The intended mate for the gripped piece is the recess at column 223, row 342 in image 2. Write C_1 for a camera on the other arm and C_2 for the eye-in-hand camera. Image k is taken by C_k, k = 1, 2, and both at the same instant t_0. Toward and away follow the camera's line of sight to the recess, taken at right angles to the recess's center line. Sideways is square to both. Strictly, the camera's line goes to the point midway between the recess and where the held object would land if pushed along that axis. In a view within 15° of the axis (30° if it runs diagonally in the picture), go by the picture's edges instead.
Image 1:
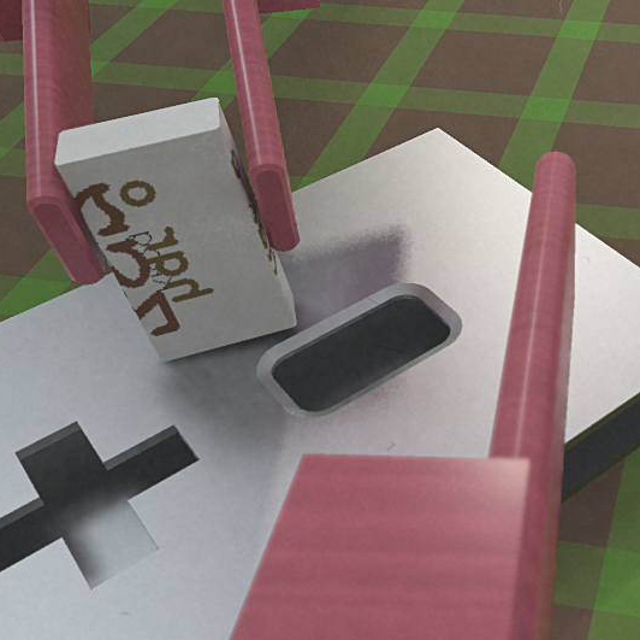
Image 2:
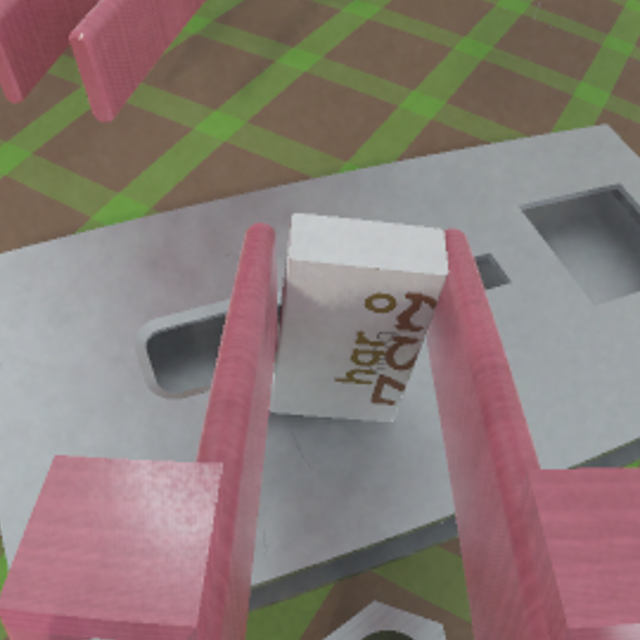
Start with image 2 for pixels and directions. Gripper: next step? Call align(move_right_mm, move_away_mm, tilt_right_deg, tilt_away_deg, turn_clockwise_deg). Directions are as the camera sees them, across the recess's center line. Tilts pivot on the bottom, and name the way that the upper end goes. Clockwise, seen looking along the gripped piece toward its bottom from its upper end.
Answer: align(-19.6, 11.4, -3, 0, -23)

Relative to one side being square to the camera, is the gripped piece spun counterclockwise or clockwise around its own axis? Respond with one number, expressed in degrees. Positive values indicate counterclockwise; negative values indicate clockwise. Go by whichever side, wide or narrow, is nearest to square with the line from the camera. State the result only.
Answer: 10.7
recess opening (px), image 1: [361, 345]
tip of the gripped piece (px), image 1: [228, 326]
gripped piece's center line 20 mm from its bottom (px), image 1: [184, 229]
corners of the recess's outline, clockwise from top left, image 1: [261, 362], [408, 284], [459, 329], [308, 415]
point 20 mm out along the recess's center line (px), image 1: [337, 247]
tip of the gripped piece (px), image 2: [332, 395]
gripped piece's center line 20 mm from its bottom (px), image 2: [350, 323]
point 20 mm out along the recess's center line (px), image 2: [219, 266]
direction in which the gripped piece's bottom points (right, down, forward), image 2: [-0.12, 0.61, 0.78]
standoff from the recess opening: 0.8 mm
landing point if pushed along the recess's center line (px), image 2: [332, 398]
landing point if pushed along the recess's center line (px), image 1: [229, 329]
